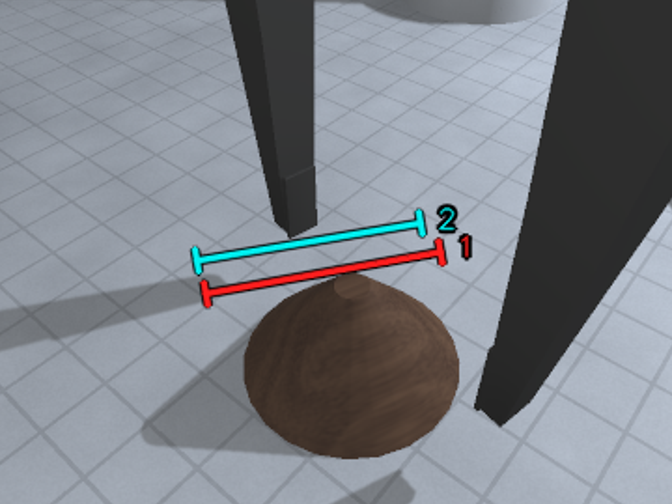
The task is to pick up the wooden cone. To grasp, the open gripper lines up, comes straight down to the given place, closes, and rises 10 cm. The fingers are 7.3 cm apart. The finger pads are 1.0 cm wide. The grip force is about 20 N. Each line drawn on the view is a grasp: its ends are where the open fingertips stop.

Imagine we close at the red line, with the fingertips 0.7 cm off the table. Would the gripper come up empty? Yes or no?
Yes
